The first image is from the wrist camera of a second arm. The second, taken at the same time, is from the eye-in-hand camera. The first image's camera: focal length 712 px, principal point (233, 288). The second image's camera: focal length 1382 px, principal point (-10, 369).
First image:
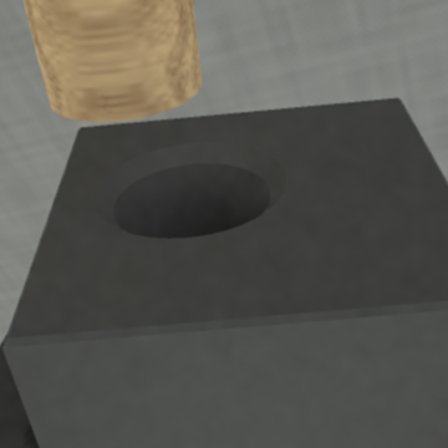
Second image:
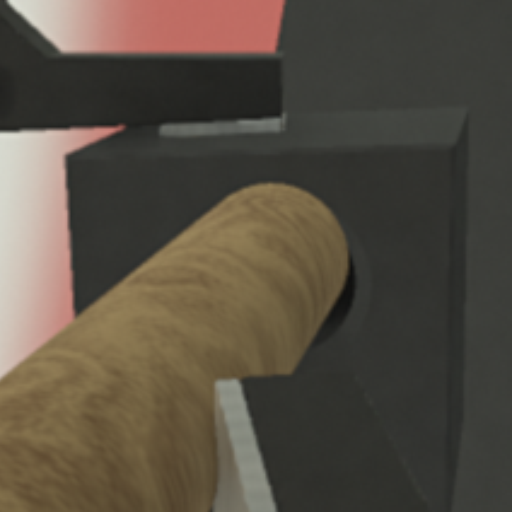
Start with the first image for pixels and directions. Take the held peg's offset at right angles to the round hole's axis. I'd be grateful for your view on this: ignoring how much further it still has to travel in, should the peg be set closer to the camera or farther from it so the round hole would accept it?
closer
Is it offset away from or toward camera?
Away
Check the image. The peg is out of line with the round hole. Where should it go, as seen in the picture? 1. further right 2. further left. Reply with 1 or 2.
1
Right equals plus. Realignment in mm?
5.5 mm
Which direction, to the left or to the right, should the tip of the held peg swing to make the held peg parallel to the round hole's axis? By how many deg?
0°
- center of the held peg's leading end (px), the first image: (126, 89)
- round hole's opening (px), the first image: (189, 185)
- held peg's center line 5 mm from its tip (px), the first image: (117, 44)
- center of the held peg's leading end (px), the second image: (271, 258)
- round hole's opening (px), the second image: (274, 285)
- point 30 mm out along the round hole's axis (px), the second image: (227, 348)
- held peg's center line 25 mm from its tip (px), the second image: (225, 311)
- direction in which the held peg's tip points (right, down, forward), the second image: [0.36, -0.28, 0.89]
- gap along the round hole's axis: 11.9 mm
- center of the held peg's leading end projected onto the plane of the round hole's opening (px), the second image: (287, 239)
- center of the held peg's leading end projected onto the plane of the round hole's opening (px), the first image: (143, 183)
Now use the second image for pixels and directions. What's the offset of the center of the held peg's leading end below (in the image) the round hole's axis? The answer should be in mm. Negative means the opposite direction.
-5.9
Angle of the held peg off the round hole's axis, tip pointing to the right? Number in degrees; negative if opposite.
+1
